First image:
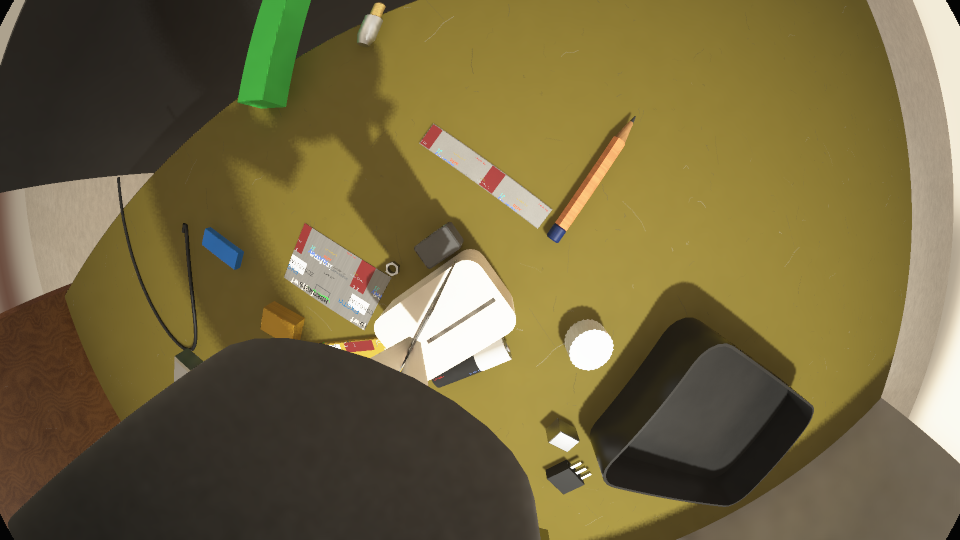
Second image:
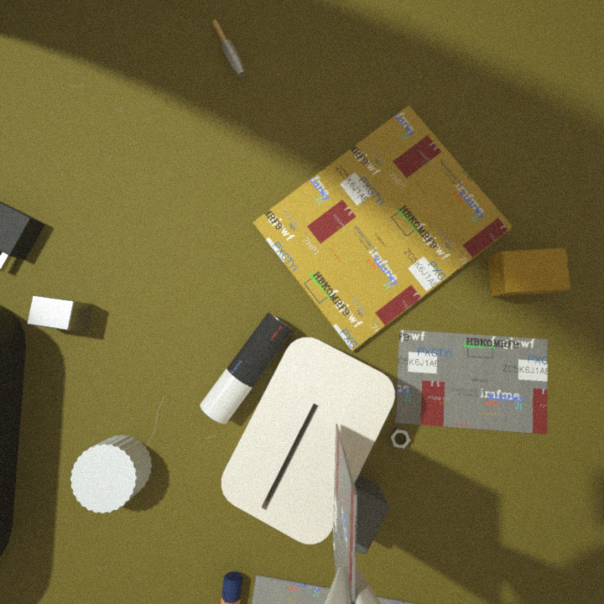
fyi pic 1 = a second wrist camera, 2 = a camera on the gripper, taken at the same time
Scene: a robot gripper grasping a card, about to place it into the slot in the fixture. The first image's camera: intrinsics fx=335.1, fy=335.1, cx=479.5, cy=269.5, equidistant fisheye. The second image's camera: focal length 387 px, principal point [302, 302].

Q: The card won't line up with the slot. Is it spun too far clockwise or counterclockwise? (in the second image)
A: It's spun 25° too far counterclockwise.
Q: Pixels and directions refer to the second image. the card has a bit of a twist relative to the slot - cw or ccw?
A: ccw
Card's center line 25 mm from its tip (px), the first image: [429, 309]
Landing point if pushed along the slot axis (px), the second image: [334, 479]
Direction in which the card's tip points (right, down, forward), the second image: [0.03, 0.09, 1.00]
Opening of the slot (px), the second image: [290, 456]
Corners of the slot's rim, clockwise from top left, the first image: [426, 340], [493, 297], [496, 300], [428, 343]
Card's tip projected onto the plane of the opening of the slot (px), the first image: [437, 293]
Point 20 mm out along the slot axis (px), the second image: [287, 469]
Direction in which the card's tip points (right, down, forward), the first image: [0.04, -0.25, 0.97]
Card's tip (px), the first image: [436, 295]
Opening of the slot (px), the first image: [459, 321]
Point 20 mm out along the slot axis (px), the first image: [456, 334]
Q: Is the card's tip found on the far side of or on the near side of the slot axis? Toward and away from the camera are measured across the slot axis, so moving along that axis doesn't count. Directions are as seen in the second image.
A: Far side
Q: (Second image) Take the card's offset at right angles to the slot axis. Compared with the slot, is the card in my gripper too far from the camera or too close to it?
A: It's too far from the camera.
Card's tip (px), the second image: [335, 481]
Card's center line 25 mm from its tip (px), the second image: [338, 504]
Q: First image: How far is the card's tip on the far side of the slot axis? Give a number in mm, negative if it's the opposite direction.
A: -13
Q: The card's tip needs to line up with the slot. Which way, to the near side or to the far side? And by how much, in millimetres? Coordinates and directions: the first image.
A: 13 mm to the far side
